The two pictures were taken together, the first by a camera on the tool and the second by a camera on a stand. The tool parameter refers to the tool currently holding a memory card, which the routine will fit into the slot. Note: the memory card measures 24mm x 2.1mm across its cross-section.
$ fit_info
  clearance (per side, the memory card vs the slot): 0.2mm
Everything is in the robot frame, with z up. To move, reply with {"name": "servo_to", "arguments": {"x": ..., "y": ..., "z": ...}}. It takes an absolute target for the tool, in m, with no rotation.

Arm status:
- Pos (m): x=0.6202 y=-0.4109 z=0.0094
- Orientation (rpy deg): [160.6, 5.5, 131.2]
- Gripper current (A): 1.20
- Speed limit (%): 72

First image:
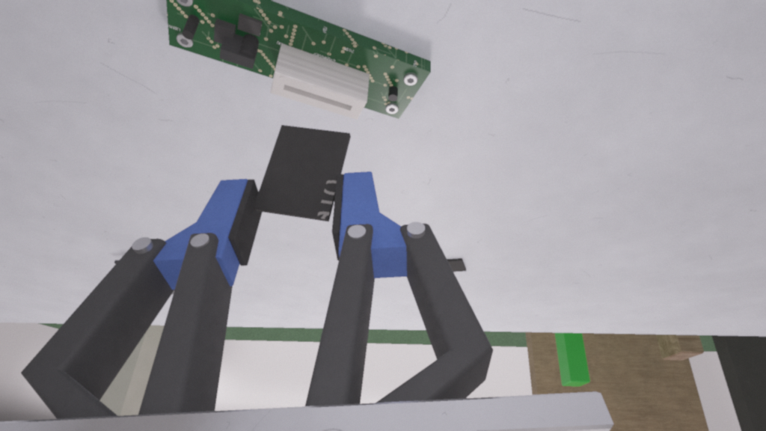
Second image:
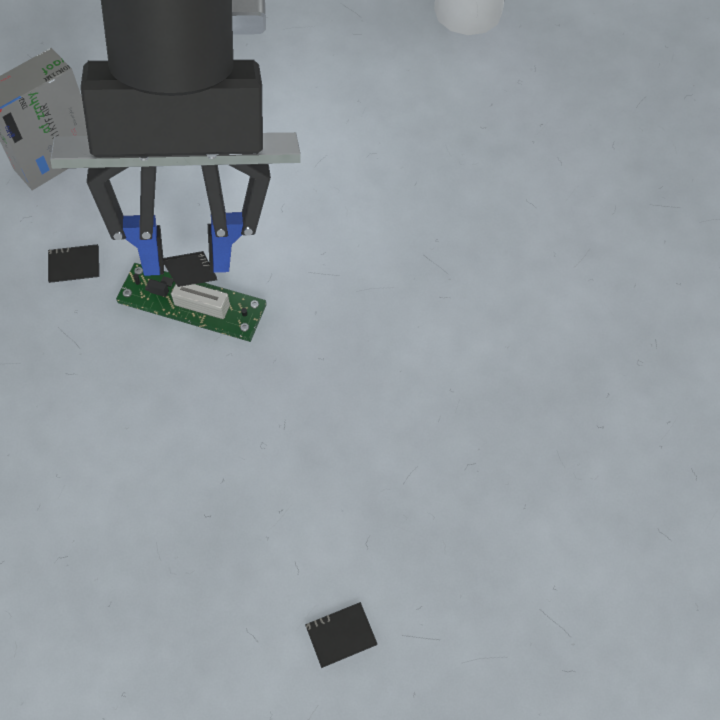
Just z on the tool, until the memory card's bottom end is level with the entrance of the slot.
{"name": "servo_to", "arguments": {"x": 0.6202, "y": -0.4109, "z": -0.0044}}
